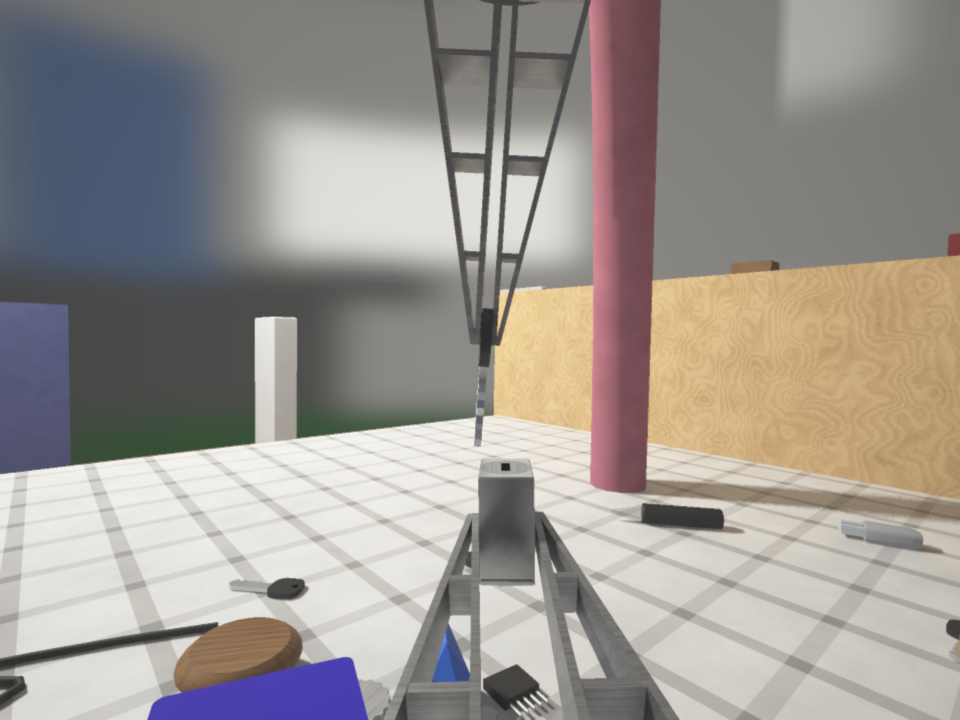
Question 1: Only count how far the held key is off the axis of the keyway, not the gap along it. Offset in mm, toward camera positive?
-23 mm
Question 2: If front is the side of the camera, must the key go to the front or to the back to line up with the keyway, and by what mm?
To the front, 23 mm.
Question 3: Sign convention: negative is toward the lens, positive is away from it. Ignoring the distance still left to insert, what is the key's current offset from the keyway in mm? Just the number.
23
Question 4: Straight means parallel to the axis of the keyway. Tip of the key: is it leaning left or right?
Left.
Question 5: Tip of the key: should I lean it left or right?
Right.
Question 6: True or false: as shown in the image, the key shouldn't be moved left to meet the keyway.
True
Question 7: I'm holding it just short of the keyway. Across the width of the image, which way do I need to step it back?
To the right.
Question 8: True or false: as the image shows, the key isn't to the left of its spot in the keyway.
False
